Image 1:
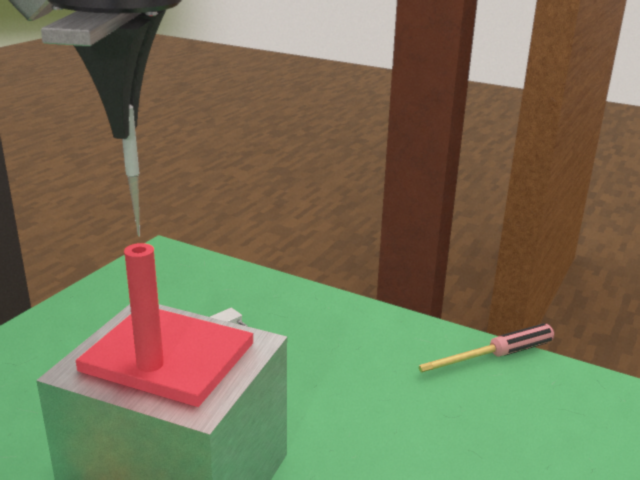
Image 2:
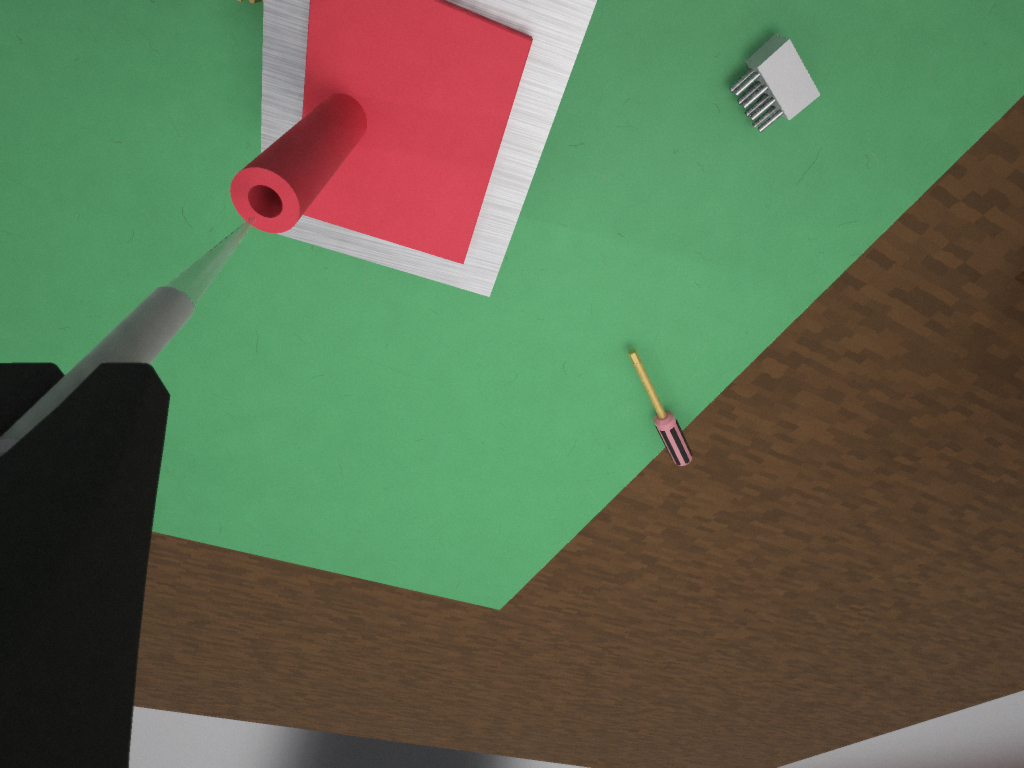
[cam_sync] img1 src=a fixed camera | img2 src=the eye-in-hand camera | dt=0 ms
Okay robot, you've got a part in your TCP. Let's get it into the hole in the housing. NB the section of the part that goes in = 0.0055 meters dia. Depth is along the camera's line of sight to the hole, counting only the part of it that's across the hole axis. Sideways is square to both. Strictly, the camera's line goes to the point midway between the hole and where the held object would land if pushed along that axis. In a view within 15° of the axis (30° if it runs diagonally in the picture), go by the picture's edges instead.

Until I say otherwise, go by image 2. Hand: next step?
It's lined up and straight, so push it straight in.
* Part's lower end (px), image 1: (139, 235)
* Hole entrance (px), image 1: (139, 249)
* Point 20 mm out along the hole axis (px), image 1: (135, 216)
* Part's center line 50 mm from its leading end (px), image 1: (129, 146)
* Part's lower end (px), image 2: (253, 219)
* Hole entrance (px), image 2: (265, 201)
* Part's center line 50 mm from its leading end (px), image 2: (124, 354)
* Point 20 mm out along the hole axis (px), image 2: (229, 239)
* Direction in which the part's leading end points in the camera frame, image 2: [0.00, -0.66, 0.75]
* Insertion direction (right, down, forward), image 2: [0.00, -0.66, 0.75]
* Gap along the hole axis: 8 mm
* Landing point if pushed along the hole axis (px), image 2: (266, 204)
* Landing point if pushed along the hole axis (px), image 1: (140, 249)
